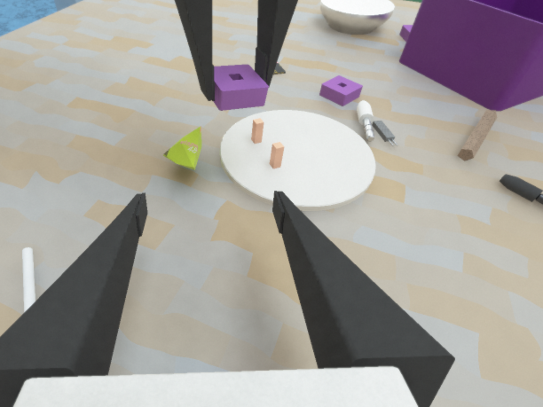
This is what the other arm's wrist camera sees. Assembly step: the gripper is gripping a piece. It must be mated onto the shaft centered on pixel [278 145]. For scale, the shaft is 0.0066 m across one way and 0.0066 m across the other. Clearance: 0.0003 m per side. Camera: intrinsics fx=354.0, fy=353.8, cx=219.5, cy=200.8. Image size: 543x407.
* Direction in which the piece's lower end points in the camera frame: [-0.11, 0.70, 0.71]
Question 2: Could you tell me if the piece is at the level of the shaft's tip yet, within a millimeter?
No
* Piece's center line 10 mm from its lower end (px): (235,80)
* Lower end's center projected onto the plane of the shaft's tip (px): (230,157)
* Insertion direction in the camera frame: [-0.01, 0.70, 0.72]
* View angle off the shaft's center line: 54°
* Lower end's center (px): (233,95)
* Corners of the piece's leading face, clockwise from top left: (202,86), (245,82), (265,106), (219,111)
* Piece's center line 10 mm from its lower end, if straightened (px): (233,80)
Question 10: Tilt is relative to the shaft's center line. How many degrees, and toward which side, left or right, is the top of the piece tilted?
5 degrees, right
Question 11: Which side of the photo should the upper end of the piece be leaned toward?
The left.
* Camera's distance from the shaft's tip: 26.8 cm
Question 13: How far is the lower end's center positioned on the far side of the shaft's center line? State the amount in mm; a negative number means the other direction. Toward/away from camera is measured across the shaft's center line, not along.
-19.3
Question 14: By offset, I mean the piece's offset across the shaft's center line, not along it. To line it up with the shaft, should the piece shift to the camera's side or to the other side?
the other side
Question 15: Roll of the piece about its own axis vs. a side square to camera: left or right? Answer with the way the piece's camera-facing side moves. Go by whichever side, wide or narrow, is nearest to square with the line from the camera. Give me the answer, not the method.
Right
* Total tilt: 5°
